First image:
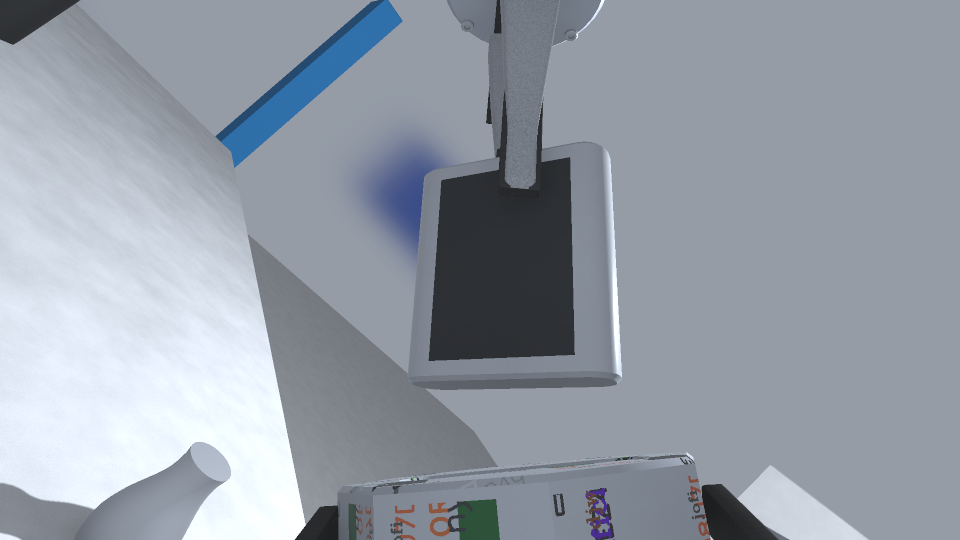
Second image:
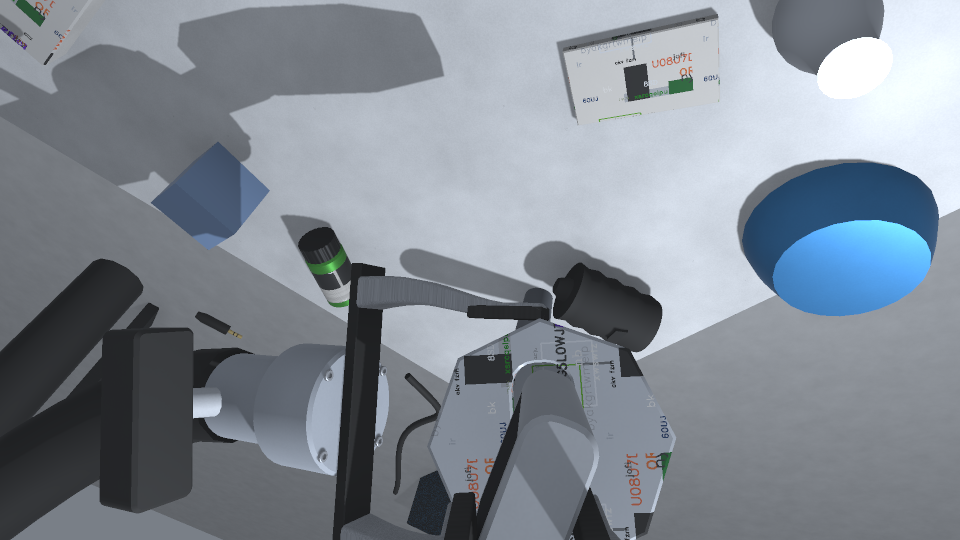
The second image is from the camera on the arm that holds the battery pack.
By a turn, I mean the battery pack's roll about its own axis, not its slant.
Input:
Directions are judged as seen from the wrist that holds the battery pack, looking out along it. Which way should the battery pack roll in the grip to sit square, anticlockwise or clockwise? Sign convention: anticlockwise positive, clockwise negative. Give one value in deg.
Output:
+25
